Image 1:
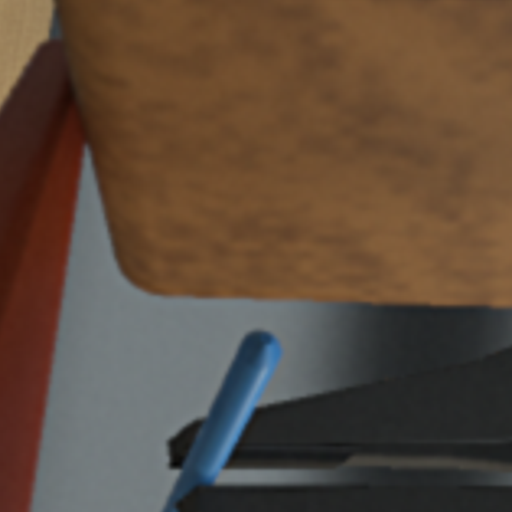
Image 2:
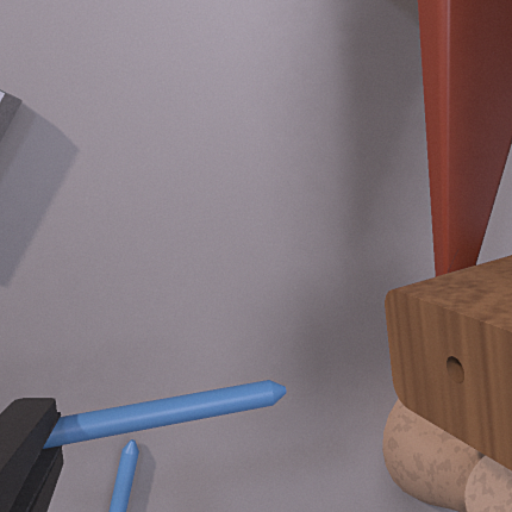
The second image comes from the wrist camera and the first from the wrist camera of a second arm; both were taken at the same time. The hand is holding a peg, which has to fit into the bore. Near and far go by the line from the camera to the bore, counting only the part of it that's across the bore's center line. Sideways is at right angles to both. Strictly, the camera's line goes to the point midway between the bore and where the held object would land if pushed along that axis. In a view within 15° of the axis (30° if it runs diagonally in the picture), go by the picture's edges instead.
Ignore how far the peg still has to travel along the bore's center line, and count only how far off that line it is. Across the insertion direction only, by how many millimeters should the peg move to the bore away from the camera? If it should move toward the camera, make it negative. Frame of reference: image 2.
-7 mm

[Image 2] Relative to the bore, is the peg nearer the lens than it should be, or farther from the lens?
Farther

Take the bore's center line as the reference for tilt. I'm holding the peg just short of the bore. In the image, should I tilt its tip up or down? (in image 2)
Up

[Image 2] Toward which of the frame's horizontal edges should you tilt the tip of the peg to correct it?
Toward the top edge

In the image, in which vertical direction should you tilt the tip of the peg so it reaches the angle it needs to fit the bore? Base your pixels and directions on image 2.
Up

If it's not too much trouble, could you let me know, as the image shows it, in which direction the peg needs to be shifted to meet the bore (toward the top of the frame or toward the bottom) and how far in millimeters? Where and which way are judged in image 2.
Toward the bottom of the frame, 6 mm

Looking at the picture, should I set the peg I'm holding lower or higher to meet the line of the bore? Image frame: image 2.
lower

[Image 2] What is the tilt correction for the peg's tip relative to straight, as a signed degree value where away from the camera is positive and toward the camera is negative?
+10°
